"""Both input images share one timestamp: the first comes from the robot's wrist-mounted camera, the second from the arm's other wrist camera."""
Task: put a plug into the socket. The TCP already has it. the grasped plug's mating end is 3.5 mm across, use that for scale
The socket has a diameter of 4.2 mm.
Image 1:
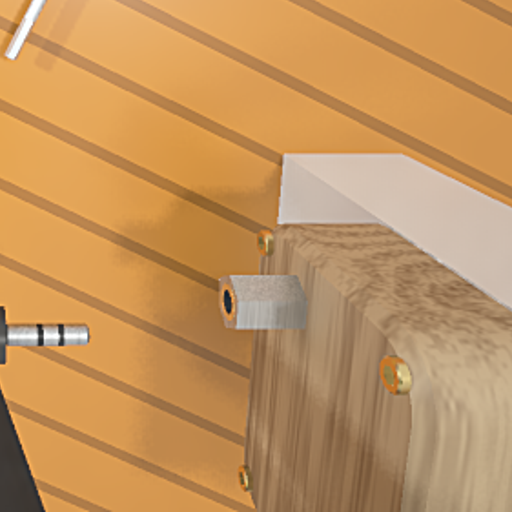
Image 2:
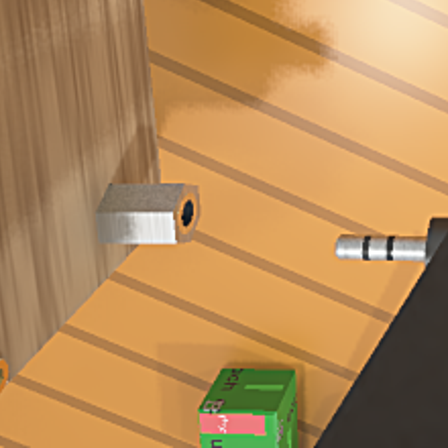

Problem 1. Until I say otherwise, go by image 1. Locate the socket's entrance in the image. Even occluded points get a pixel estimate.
(227, 302)
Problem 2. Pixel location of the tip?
(88, 334)
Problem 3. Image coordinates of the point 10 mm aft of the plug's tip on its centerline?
(28, 334)
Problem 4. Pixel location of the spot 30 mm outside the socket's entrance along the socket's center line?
(62, 301)
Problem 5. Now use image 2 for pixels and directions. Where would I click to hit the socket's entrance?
(187, 213)
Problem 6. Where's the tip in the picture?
(337, 246)
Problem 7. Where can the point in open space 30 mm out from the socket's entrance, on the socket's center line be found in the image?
(372, 213)
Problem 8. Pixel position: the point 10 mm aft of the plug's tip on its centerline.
(403, 248)
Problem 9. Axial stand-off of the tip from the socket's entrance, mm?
27 mm
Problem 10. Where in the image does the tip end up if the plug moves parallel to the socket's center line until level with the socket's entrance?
(155, 247)
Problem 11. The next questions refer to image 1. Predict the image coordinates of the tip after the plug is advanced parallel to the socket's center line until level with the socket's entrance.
(250, 334)
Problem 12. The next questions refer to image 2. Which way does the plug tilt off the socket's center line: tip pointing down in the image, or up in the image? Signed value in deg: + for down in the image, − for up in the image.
-1
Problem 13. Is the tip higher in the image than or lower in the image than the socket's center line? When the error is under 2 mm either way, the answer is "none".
lower
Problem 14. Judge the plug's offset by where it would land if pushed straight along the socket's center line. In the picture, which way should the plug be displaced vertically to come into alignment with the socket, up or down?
Up
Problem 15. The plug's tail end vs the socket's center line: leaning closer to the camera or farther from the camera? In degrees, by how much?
1° closer
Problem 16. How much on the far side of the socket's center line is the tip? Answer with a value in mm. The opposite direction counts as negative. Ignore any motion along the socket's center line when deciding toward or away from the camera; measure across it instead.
-9
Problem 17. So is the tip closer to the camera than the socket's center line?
yes
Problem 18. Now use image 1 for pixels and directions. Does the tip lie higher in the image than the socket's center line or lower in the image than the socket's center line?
lower
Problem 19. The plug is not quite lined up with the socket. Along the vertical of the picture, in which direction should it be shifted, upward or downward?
Upward
